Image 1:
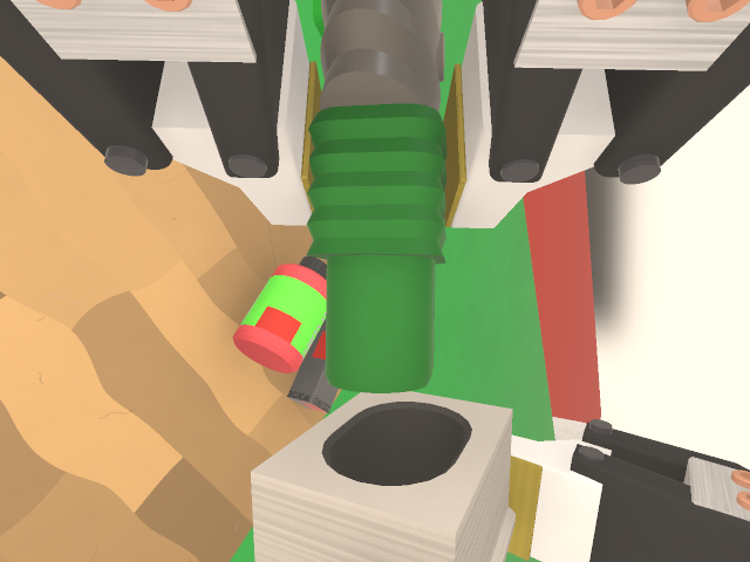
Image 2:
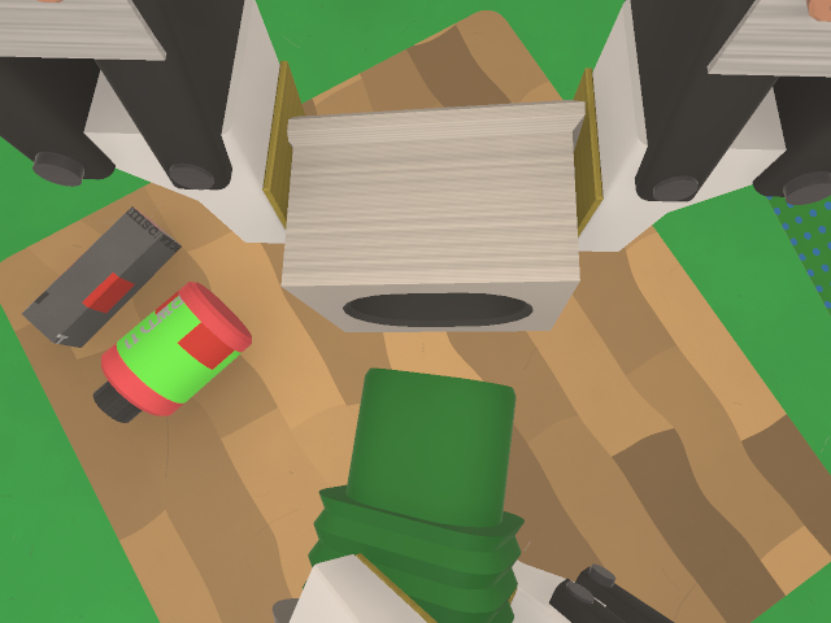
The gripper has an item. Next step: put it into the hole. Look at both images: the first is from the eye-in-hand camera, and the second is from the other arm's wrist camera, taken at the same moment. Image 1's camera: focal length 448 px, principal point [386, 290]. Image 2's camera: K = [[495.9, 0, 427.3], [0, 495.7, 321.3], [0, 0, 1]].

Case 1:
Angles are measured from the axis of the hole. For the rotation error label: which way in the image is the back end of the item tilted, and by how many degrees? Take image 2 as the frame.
Left, 7°

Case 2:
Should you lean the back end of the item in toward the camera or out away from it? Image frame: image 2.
toward

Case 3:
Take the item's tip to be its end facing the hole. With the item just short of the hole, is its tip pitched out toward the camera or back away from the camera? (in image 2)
Out toward the camera

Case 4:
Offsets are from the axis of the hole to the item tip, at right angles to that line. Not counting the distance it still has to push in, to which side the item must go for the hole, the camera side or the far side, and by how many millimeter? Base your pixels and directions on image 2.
To the camera side, 3.3 mm.

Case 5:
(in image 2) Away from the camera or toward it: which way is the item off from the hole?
away

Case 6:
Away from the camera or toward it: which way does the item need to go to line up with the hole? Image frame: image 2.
toward
